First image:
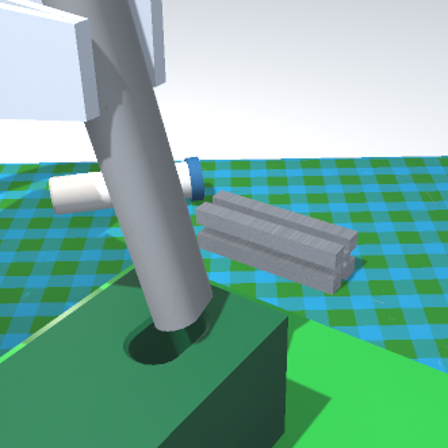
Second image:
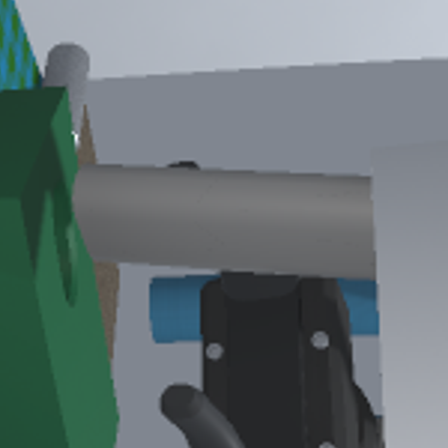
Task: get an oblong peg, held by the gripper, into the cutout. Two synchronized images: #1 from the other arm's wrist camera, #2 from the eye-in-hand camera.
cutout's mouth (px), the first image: (167, 332)
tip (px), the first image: (184, 309)
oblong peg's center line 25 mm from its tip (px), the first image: (151, 204)
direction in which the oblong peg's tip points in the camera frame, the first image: [0.22, 0.84, 0.49]
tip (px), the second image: (91, 212)
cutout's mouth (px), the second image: (66, 243)
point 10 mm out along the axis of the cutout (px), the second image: (126, 239)
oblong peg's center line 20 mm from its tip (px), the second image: (208, 219)
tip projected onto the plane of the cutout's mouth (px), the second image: (63, 214)
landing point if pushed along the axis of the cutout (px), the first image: (186, 325)
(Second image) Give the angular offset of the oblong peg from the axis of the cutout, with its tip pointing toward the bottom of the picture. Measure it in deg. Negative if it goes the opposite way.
-6
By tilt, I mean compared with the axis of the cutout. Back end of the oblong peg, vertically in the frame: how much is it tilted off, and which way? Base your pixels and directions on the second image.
6°, down
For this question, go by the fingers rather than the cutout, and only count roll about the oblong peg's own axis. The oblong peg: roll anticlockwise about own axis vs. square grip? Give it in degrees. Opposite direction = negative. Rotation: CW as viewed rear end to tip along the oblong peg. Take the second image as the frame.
9
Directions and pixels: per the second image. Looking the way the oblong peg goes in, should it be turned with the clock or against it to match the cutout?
With it
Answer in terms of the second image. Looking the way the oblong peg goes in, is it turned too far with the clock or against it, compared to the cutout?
Against it
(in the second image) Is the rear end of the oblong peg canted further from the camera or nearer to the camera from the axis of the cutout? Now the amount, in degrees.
14° nearer
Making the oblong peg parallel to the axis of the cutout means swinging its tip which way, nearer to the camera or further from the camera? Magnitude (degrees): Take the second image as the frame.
14° nearer
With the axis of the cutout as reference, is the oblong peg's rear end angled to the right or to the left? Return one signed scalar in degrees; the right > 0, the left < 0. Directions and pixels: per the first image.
-11
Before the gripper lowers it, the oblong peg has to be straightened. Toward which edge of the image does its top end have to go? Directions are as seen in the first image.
Right
